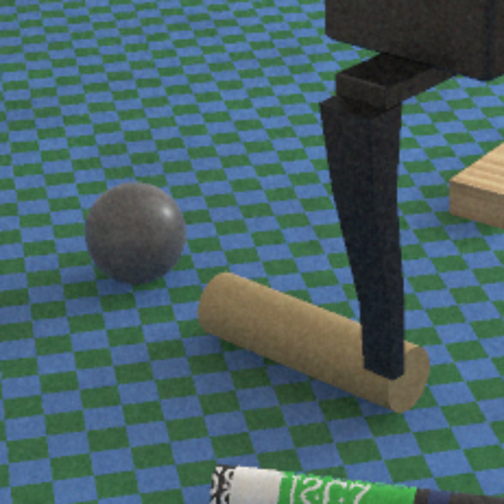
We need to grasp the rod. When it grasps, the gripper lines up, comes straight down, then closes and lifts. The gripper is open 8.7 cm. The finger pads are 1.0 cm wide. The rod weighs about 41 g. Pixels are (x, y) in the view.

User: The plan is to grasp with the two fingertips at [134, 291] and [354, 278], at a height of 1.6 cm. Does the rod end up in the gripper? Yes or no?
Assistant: No
